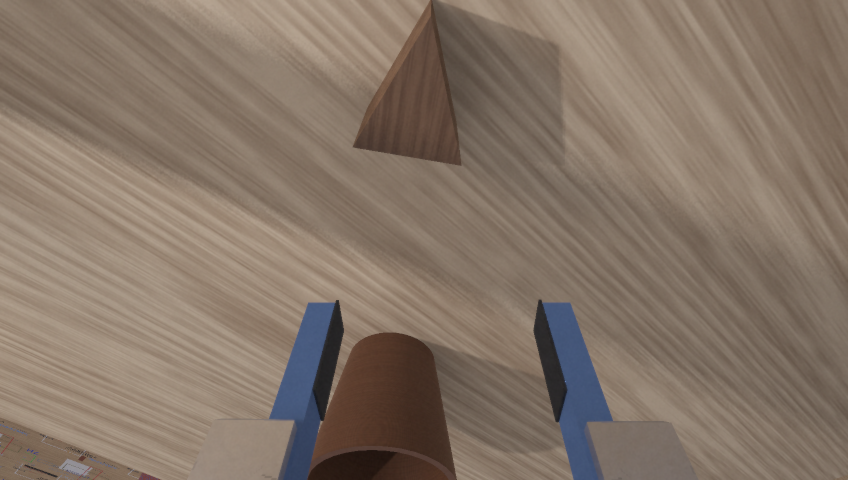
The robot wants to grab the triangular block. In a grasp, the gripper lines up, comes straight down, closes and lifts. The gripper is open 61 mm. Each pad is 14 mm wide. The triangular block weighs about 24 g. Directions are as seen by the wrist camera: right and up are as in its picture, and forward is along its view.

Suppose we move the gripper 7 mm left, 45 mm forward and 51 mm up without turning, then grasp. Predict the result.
The fingers miss it, and close on air.

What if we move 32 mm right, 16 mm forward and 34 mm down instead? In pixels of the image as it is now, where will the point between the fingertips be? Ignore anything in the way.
(528, 405)

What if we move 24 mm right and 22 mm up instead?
(514, 244)
